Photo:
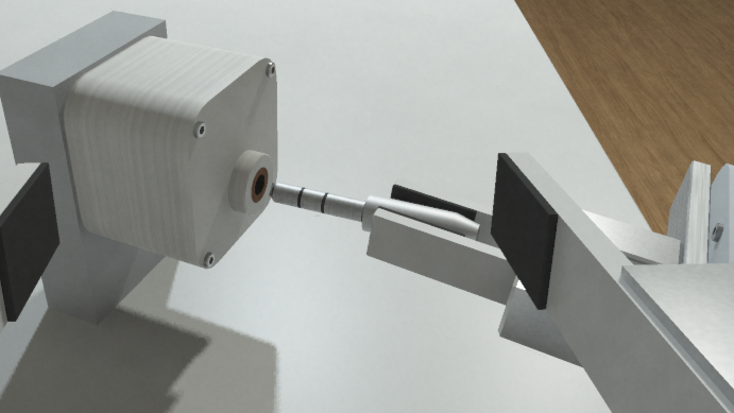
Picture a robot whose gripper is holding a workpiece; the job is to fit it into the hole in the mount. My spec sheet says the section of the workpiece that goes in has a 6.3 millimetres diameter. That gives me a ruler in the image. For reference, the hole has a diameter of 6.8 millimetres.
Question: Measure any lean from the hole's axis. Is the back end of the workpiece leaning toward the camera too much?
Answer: No

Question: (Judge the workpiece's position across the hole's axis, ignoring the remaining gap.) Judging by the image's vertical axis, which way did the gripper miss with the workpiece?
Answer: Down

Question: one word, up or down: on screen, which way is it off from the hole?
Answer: down

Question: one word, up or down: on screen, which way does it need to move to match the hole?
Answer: up

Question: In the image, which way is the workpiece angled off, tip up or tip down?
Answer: Tip down

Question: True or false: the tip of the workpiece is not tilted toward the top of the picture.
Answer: True
